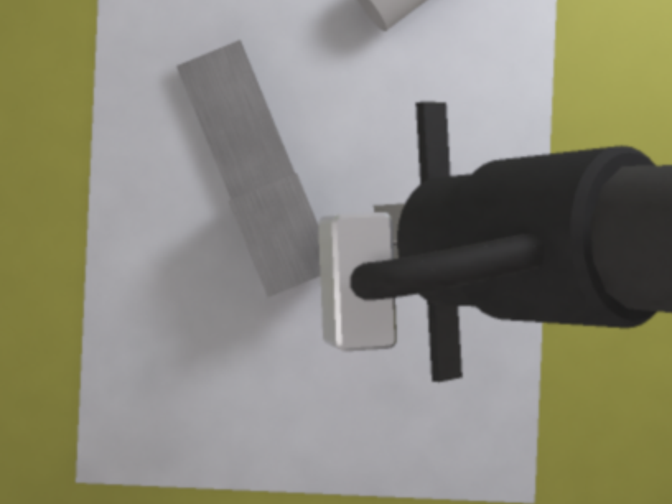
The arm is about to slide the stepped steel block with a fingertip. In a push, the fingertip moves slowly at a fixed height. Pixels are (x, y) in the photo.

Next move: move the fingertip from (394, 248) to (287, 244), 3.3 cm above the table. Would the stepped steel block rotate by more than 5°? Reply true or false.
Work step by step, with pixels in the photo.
In the photo, it goes mostly left.
The center of mass is at (271, 207).
The push's line passes below the center of mass.
Pushing left, below the center of mass, turns it clockwise.
Answer: true
